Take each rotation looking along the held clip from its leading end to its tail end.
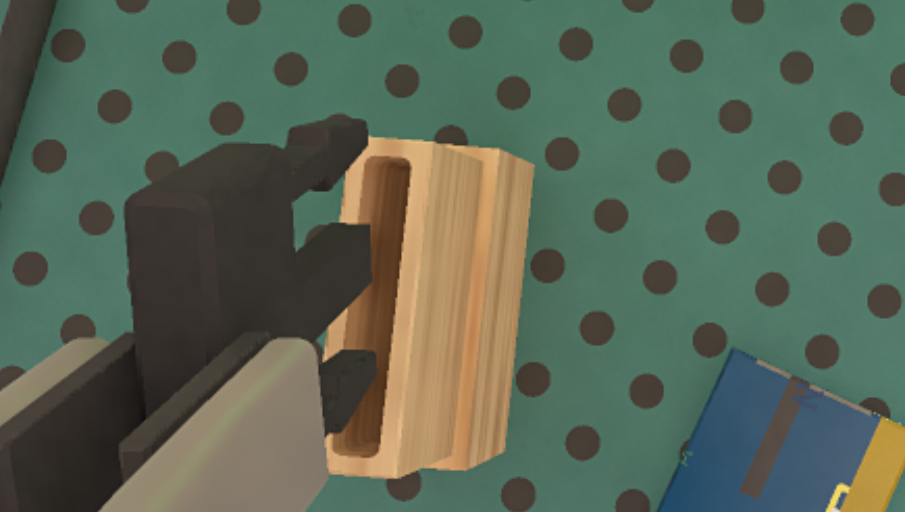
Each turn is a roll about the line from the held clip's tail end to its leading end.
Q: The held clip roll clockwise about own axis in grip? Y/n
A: No
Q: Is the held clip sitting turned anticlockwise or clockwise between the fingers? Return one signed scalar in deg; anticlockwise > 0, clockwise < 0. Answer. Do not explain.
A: 2.7
